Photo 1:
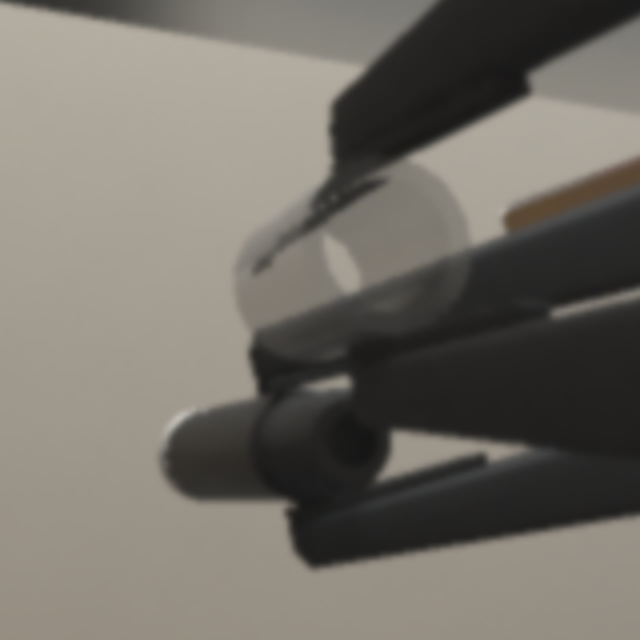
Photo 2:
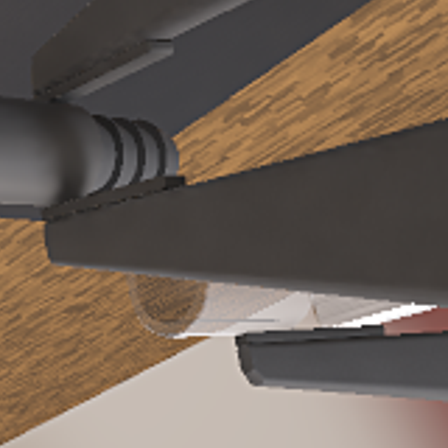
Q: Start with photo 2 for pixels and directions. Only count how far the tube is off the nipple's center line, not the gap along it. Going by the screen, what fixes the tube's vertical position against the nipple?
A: Bring it higher
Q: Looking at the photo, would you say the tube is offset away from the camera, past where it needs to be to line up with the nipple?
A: No
